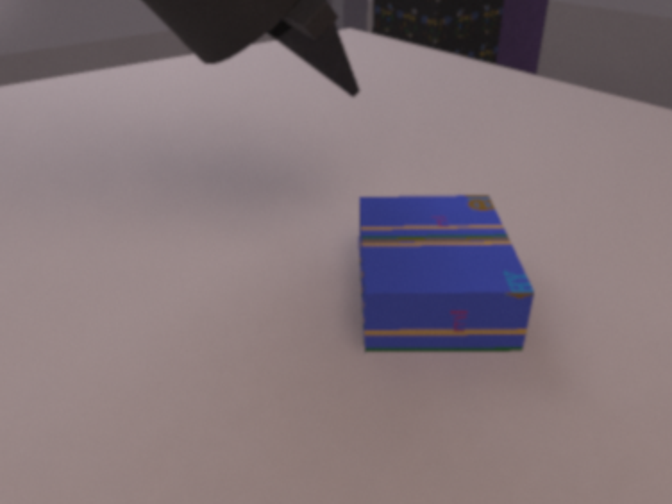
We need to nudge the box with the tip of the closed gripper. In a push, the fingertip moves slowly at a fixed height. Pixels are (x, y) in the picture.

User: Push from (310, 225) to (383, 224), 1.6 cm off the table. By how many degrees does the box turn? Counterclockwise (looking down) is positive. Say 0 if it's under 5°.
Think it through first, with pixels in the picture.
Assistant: In the picture, it goes mostly right.
The center of mass is at (432, 266). Projected to the push's height, it's at (433, 254).
The push's line passes above the center of mass.
Pushing right, above the center of mass, turns it clockwise.
Answer: -11
